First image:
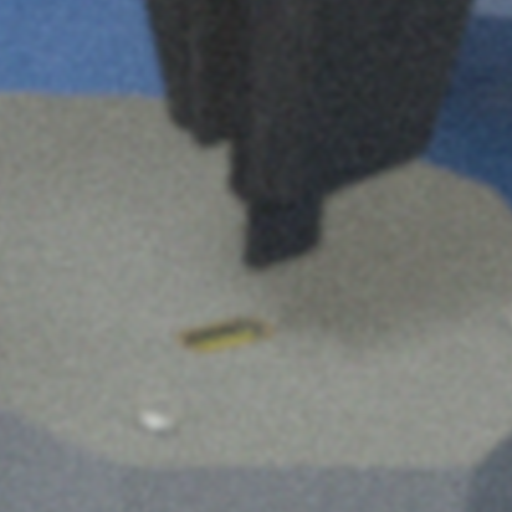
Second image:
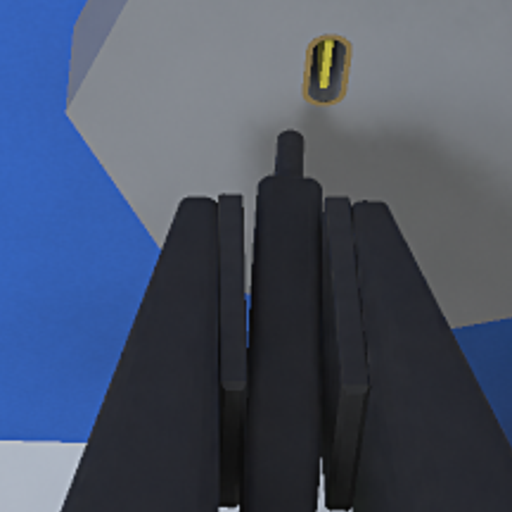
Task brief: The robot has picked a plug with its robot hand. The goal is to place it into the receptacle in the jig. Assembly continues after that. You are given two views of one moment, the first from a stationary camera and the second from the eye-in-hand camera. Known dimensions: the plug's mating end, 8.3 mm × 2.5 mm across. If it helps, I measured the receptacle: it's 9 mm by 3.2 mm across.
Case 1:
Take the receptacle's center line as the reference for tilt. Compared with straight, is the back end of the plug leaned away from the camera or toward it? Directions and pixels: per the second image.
Toward the camera
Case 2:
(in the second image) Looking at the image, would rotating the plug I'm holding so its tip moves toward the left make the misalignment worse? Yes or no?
No
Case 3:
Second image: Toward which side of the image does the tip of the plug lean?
Right
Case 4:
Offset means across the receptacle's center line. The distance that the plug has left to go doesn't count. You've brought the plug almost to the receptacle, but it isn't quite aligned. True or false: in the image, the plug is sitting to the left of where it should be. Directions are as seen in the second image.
True
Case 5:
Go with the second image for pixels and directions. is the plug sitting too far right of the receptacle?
no
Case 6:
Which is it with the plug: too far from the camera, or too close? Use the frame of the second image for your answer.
Too far from the camera, 1 mm.
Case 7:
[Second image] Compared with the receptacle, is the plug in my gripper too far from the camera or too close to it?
It's too far from the camera.
